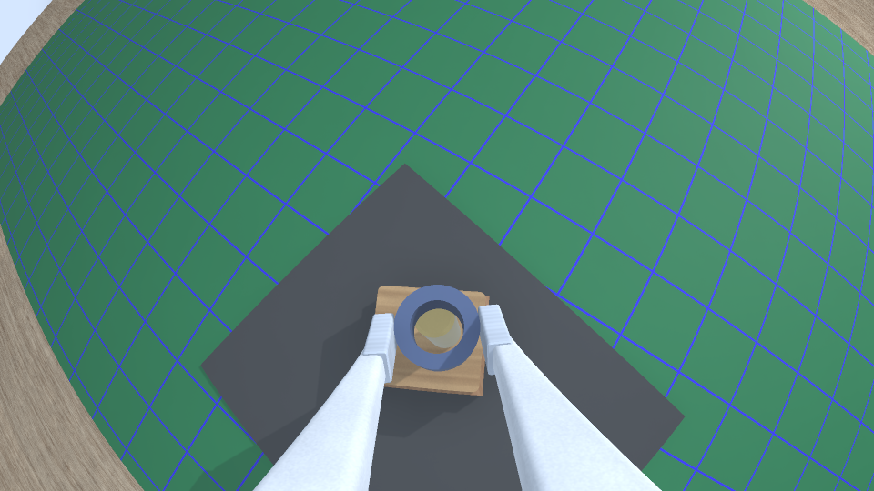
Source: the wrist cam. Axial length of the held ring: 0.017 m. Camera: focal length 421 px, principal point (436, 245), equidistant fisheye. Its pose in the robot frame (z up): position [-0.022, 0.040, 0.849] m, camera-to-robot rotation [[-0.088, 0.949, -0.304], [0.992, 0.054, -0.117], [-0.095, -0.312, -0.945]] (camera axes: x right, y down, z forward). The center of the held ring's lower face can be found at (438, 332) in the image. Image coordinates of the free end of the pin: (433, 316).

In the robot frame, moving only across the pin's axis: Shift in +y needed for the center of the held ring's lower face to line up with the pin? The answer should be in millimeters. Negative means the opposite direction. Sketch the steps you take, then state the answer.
Move right ≈ -2.2 mm, along [-0.09, 1.00, 0.00]
Move down in the image ≈ -6.8 mm, along [1.00, 0.09, 0.00]
y: -2.2 × 1.0 + -6.8 × 0.09 = -2.8 mm
=> -2.8
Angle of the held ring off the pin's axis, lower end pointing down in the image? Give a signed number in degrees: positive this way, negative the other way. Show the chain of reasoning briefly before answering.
Lower end at (438, 332)
10 mm back along its center line: (437, 329)
If it were straight, that would be at (436, 329)
The difference has a component of 0.4 px up in the image
At about 2.7 px/mm, that's 0.4 / 2.7 = 0.1 mm
Its back end leans asin(0.1 / 10) = 1° that way, so its lower end points down in the image
=> 1
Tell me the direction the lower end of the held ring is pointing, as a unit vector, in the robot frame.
[0.02, -0.06, -1.00]
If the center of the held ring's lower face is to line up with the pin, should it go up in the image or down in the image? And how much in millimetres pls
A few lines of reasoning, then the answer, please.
Lower end at (438, 332), pin at (433, 316)
Gap along the axis ≈ 1.9 mm
Pushed straight on, it lands at (438, 333)
Its miss has a component of 17.0 px down in the image
Scale that way ≈ 2.5 px/mm
Offset = 17.0 / 2.5 = 6.8 mm
=> up, 6.8 mm
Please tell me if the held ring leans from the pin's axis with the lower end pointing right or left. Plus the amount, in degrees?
left, 3°
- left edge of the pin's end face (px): (416, 316)
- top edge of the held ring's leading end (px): (438, 294)
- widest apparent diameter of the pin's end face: 35 px
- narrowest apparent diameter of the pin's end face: 34 px
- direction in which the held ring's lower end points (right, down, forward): [0.04, 0.33, 0.94]
